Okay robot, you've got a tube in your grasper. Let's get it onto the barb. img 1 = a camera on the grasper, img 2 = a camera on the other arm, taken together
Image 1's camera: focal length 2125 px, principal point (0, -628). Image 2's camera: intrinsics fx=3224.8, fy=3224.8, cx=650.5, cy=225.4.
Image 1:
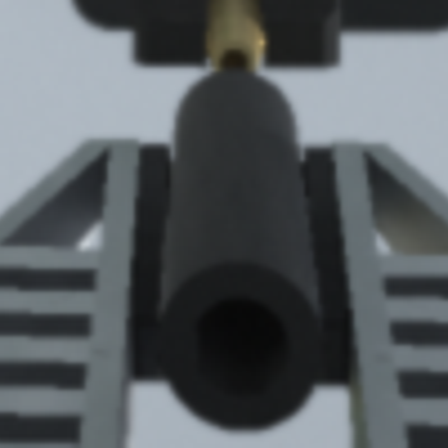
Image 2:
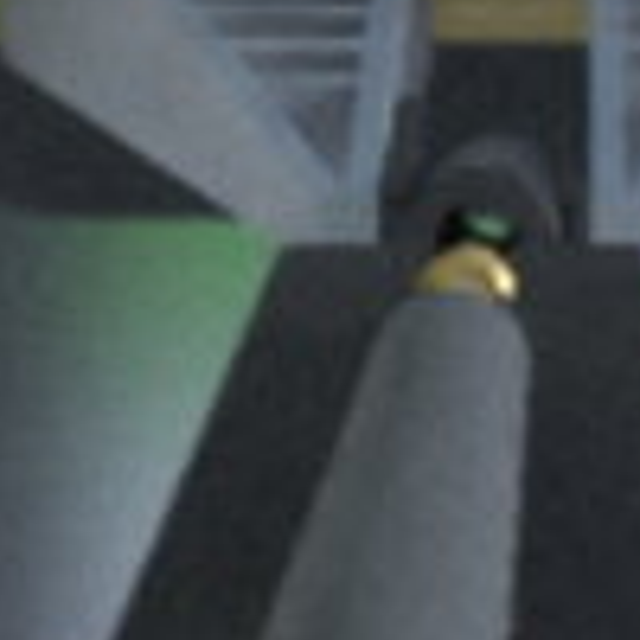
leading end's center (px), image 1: (235, 130)
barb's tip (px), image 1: (234, 63)
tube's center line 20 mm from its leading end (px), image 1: (237, 225)
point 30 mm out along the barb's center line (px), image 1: (235, 208)
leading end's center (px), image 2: (479, 243)
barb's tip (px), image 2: (470, 282)
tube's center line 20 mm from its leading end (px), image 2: (491, 218)
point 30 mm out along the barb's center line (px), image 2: (485, 212)
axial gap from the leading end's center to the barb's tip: 15.4 mm
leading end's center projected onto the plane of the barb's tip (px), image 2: (470, 282)
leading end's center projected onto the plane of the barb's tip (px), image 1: (235, 63)

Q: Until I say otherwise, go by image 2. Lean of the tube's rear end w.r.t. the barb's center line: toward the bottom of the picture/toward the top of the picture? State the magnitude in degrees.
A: 2.7° down
